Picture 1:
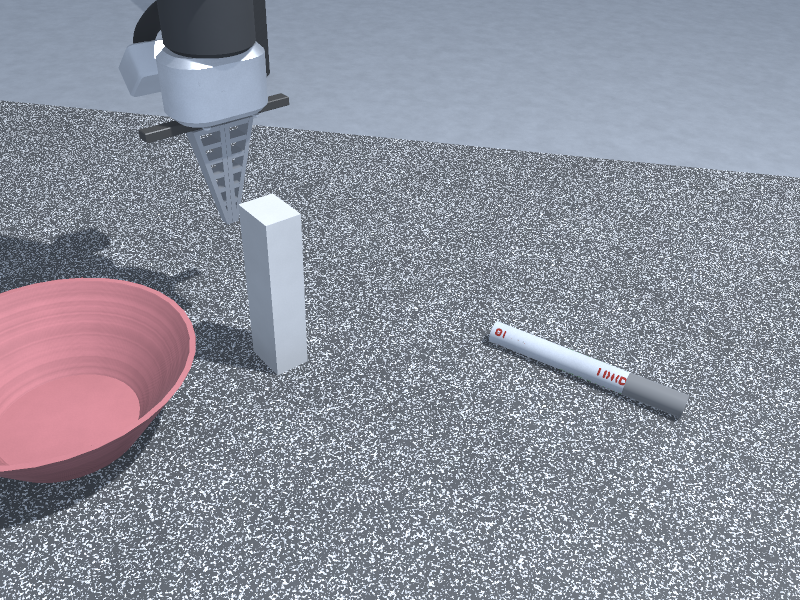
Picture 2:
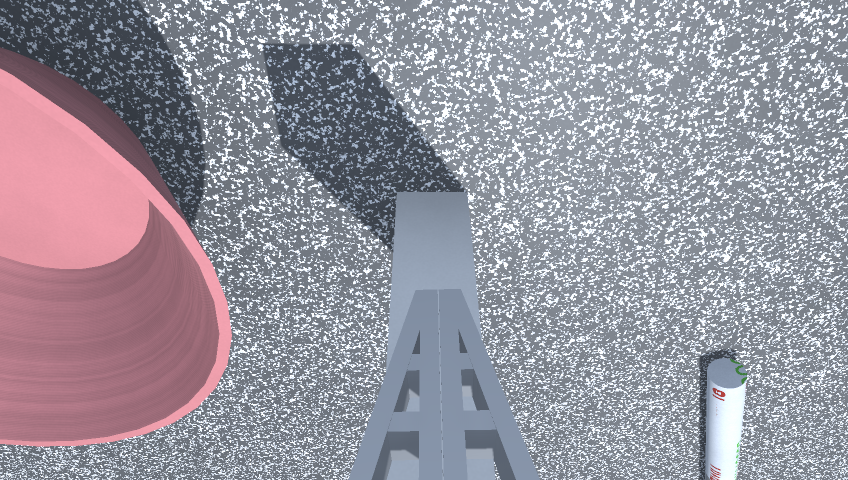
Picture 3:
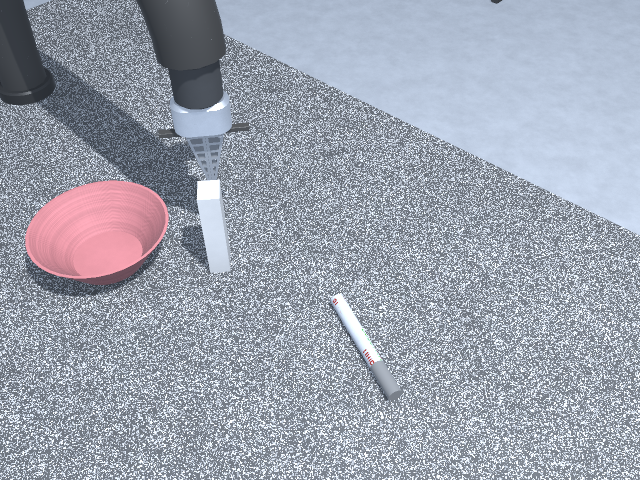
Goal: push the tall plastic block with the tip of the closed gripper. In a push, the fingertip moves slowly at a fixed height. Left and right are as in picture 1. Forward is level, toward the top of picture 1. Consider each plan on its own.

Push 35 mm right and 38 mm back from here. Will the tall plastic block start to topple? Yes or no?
Yes

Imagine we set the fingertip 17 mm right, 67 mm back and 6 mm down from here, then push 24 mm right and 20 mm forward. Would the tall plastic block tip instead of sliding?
Yes.

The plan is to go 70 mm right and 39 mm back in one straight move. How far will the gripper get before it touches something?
About 35 mm

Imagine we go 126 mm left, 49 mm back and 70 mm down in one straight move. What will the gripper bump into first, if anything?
The bowl
